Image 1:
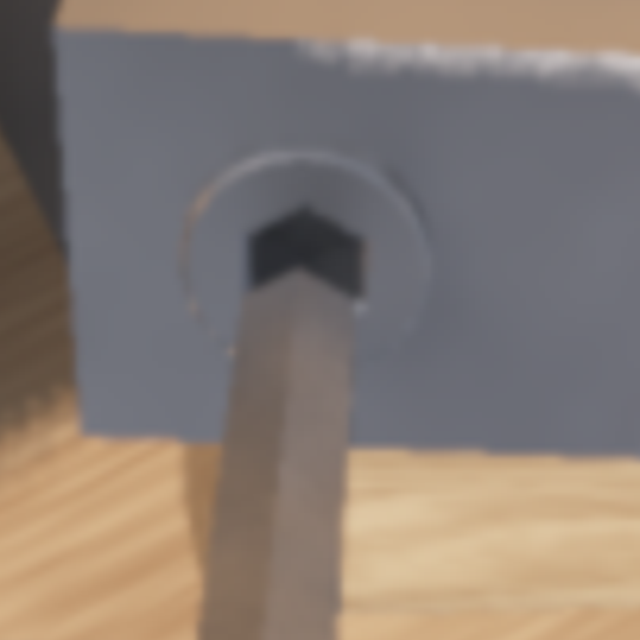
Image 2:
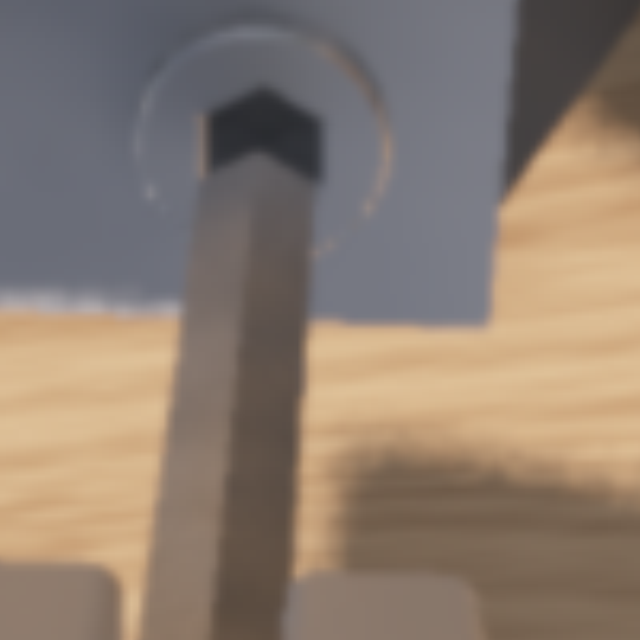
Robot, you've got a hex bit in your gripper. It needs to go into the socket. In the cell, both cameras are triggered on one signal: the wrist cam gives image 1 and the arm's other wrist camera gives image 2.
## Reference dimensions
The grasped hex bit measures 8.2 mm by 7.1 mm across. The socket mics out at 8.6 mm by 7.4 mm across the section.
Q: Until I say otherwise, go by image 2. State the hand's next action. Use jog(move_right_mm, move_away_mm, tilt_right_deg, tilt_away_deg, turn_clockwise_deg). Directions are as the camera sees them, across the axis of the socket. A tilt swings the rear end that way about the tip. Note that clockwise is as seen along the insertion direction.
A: jog(-0.1, -0.1, 0, 0, 0)
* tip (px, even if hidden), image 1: (299, 324)
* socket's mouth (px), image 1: (305, 271)
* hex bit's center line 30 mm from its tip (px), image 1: (272, 604)
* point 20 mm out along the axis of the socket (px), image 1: (289, 433)
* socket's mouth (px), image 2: (262, 151)
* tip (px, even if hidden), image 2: (257, 207)
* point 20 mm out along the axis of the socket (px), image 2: (246, 314)
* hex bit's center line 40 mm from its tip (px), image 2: (219, 608)
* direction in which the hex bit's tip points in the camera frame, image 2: [-0.02, -0.65, 0.76]
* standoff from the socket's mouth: 7.2 mm
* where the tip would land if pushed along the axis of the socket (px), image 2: (263, 153)
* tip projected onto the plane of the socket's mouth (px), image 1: (304, 269)
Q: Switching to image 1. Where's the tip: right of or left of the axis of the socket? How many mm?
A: left, 0.1 mm
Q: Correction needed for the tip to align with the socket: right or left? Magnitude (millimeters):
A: right, 0.1 mm
